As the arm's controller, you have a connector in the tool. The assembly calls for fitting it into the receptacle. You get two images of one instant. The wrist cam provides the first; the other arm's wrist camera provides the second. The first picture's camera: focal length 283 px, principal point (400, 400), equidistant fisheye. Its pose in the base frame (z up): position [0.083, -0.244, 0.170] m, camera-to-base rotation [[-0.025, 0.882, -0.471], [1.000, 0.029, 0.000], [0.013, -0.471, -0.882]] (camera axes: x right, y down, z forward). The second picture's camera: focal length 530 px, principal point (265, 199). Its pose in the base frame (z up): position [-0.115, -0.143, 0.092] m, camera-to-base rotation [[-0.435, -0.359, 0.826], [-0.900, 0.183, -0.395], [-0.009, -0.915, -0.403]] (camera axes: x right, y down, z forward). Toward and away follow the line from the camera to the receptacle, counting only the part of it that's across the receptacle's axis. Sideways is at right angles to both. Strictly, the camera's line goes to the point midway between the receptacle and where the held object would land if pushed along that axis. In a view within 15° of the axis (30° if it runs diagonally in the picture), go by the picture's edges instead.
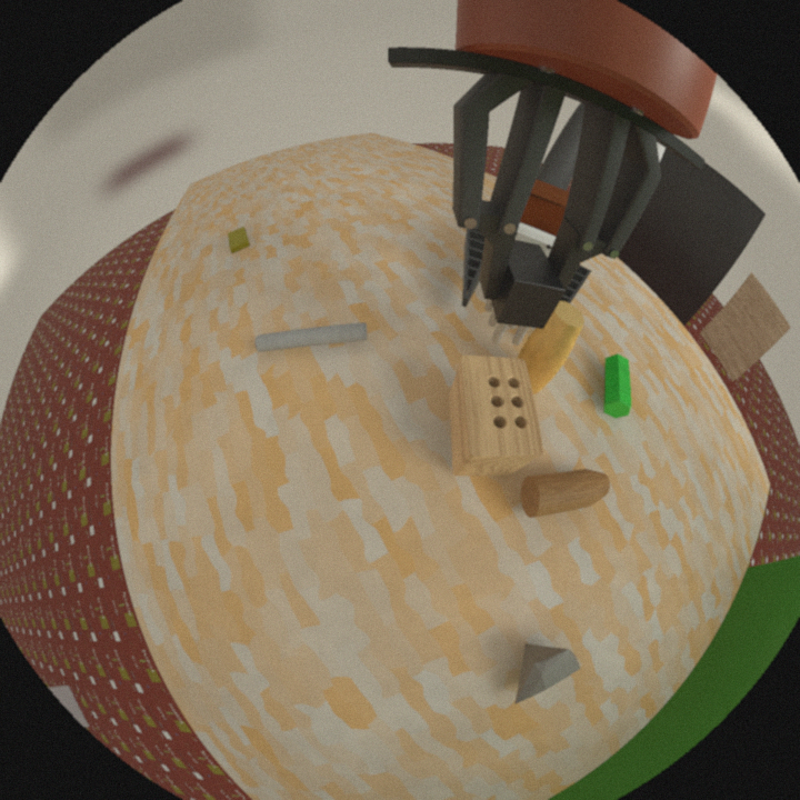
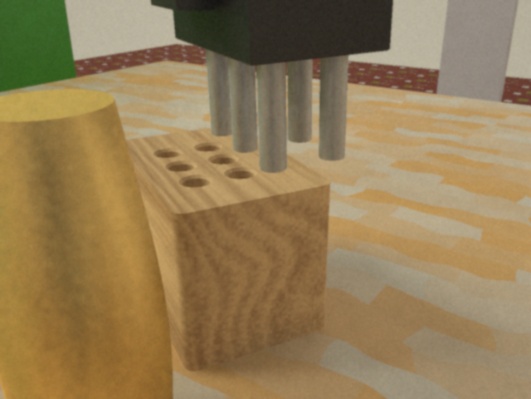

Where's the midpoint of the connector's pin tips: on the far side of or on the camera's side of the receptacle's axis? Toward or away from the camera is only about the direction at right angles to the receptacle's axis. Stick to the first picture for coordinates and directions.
far side
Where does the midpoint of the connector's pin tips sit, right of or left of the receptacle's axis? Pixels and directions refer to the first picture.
left
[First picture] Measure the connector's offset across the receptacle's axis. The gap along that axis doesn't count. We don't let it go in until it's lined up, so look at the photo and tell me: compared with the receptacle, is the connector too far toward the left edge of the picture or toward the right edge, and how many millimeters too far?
Toward the left edge, 22.7 mm
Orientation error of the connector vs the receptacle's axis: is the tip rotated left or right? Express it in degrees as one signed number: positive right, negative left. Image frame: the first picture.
-1
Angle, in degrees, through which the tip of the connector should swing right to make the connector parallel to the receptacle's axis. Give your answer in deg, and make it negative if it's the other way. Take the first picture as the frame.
1
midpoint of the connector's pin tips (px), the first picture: (501, 324)
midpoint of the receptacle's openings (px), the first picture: (507, 400)
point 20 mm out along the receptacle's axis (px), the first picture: (521, 381)
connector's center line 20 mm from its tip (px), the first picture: (513, 299)
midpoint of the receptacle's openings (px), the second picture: (202, 162)
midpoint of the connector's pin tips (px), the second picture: (273, 143)
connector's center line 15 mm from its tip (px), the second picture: (271, 66)
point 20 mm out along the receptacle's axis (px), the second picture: (198, 88)
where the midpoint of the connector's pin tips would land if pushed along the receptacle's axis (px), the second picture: (273, 218)
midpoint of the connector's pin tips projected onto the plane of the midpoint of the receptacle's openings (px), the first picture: (494, 342)
